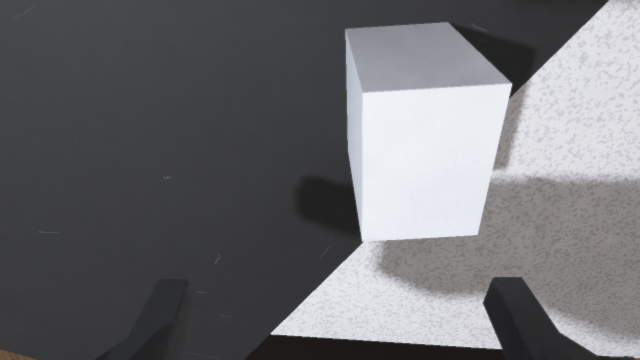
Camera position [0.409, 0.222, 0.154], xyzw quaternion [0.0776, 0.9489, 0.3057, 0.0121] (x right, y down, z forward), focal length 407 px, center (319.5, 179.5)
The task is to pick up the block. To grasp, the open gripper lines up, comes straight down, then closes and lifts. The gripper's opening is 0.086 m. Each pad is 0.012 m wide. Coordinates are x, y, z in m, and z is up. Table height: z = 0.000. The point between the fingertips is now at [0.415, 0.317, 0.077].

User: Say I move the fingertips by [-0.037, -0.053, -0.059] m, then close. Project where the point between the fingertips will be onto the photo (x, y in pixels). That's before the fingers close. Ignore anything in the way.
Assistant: [422, 28]

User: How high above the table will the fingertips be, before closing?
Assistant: 0.017 m

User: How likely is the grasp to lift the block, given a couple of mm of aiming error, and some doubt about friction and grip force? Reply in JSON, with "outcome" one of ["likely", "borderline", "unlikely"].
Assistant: {"outcome": "likely"}

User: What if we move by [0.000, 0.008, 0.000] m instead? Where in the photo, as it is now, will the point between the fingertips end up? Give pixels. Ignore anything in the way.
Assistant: [344, 308]

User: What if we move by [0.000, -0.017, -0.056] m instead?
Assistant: [326, 144]
